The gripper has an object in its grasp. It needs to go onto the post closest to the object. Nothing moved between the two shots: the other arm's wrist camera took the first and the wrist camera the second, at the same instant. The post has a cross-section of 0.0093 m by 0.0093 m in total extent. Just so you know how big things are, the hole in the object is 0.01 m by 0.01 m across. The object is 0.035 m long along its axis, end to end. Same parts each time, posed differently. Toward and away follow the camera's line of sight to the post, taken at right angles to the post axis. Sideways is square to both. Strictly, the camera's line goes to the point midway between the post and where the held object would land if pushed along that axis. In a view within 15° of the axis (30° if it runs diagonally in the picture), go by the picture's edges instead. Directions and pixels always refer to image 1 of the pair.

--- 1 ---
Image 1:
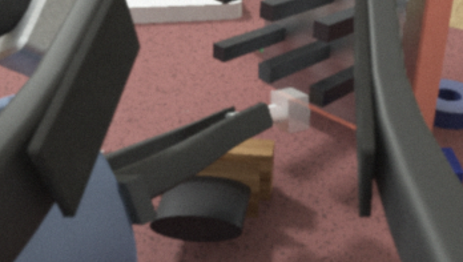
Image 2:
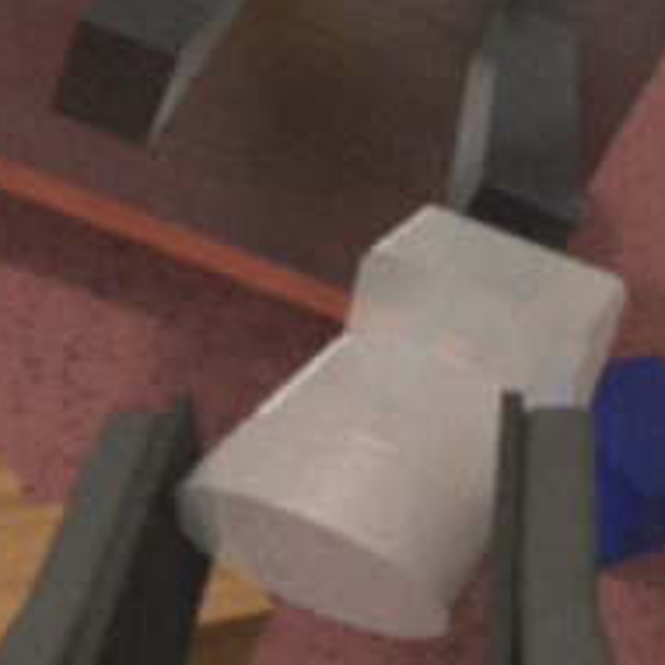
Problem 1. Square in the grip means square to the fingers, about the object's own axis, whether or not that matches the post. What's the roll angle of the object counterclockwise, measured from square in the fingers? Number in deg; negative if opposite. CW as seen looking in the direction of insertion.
-17
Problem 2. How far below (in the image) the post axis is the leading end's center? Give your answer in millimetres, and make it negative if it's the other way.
2
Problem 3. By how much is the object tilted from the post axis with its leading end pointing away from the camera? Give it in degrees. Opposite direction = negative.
-14
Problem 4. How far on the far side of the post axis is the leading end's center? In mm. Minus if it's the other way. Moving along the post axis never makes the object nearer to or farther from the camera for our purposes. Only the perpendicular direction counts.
1
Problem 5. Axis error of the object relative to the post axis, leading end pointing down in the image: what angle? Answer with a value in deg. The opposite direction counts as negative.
13

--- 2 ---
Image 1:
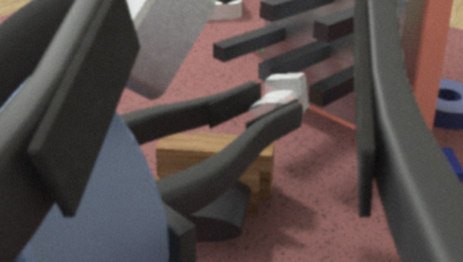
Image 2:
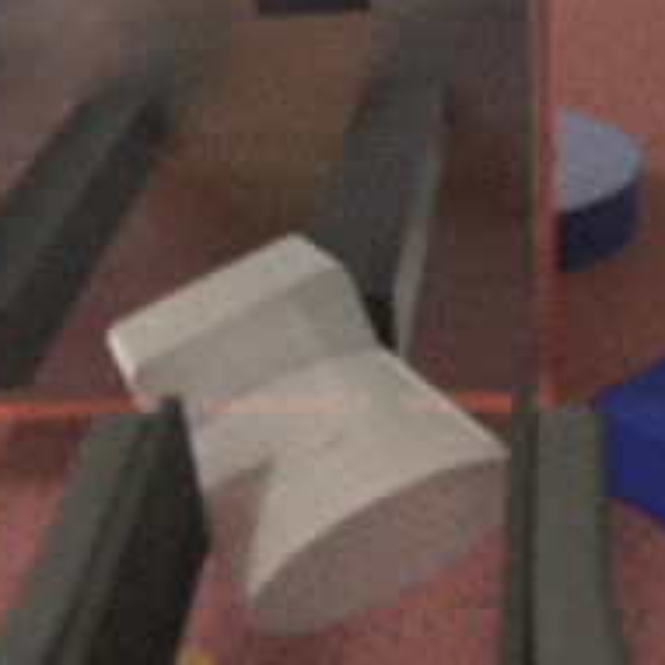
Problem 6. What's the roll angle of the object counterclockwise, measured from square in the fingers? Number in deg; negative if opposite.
19
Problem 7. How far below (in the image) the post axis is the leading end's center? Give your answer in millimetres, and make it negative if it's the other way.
-8
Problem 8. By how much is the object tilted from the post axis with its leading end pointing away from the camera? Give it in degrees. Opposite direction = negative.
30
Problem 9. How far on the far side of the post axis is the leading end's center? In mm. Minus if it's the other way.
1
